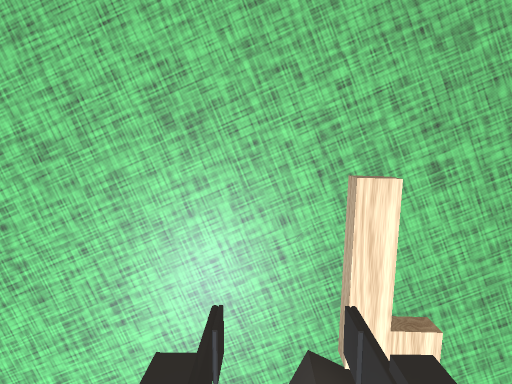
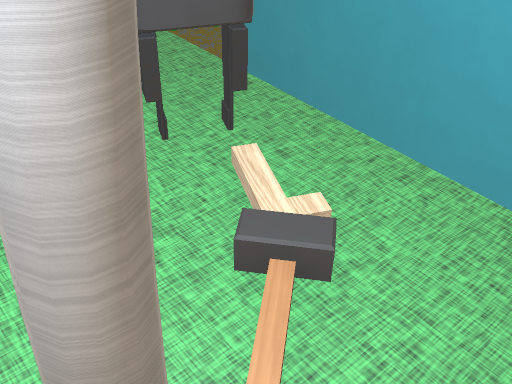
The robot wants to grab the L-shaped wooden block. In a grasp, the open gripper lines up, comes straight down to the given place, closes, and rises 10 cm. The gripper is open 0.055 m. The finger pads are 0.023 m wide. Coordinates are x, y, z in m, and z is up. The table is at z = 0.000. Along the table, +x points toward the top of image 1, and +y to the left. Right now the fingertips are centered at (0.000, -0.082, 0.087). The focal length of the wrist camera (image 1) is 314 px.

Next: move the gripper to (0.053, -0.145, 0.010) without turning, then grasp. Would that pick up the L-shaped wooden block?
Yes
